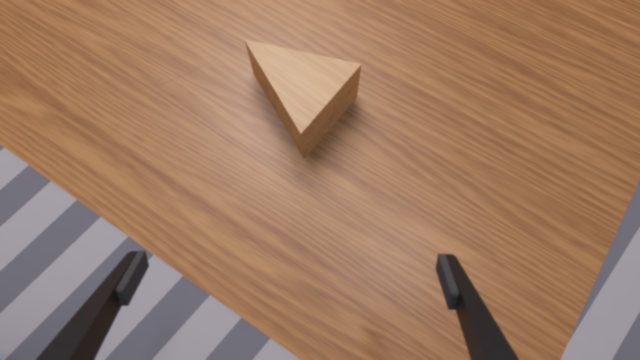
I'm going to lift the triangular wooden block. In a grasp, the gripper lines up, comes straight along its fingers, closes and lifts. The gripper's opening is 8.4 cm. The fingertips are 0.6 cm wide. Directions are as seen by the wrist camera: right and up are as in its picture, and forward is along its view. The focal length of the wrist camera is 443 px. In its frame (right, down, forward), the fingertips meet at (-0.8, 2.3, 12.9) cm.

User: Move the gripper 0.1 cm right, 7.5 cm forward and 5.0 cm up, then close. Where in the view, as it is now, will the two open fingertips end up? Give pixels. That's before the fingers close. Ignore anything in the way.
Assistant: (214, 121) and (395, 122)

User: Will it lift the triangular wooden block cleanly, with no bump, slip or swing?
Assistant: No
